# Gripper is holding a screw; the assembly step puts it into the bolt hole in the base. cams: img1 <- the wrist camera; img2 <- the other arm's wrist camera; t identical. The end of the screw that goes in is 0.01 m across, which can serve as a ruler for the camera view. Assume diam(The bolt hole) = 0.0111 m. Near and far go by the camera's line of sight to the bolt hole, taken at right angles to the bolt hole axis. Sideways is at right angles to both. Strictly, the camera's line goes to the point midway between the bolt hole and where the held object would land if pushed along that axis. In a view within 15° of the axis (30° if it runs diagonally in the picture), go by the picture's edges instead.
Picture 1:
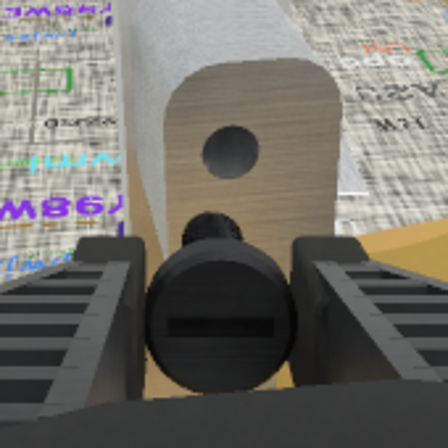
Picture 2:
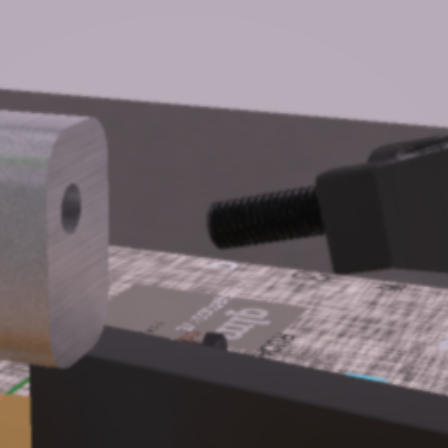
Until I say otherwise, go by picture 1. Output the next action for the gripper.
Swing the screw's rear end 2.7° to the right and 17.6° away from the viewer, pivoting on its tip. Shift the screw 0.88 cm to the right and 0.57 cm away from the viewer. Then guide it straight in.
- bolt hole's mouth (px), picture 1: [230, 152]
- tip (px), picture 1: [212, 240]
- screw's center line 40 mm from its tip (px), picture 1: [220, 321]
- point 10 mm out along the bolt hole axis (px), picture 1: [241, 176]
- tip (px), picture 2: [218, 225]
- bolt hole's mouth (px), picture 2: [71, 209]
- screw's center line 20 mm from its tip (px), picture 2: [308, 212]
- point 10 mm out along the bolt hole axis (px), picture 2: [114, 213]
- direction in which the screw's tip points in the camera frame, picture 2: [-0.86, 0.09, 0.51]
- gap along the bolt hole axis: 3.61 cm
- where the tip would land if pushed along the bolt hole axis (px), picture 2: [51, 209]
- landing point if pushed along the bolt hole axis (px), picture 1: [177, 146]
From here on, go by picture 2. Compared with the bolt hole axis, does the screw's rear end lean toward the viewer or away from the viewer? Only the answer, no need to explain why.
toward
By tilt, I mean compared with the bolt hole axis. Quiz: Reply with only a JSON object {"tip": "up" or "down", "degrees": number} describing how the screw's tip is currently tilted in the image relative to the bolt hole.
{"tip": "down", "degrees": 12.5}
